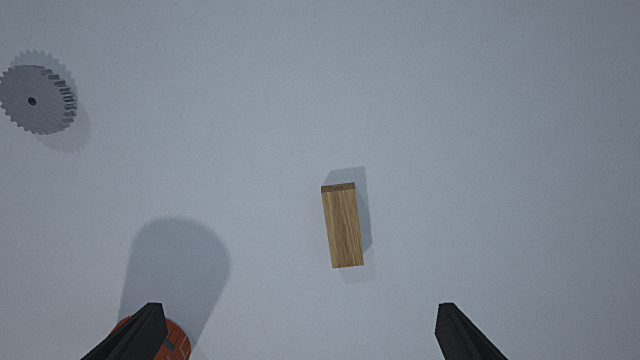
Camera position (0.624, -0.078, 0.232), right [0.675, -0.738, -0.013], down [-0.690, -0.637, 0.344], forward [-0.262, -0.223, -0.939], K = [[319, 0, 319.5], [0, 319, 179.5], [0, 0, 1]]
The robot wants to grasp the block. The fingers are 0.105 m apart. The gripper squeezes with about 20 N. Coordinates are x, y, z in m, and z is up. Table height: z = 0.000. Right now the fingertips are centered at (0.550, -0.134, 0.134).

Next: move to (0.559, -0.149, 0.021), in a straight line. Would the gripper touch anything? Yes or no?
No

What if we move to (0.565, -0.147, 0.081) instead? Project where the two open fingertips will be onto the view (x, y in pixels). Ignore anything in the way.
(247, 240) and (441, 240)

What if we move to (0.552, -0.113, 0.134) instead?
(122, 283) and (404, 283)

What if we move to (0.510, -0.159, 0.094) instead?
(198, 328) and (386, 328)

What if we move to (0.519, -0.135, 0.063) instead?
(193, 262) and (361, 261)

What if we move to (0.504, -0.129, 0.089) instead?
(151, 299) and (340, 299)

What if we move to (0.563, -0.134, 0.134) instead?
(185, 297) and (464, 297)

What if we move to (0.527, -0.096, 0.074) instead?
(136, 222) and (324, 222)

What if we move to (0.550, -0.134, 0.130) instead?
(170, 310) and (432, 310)
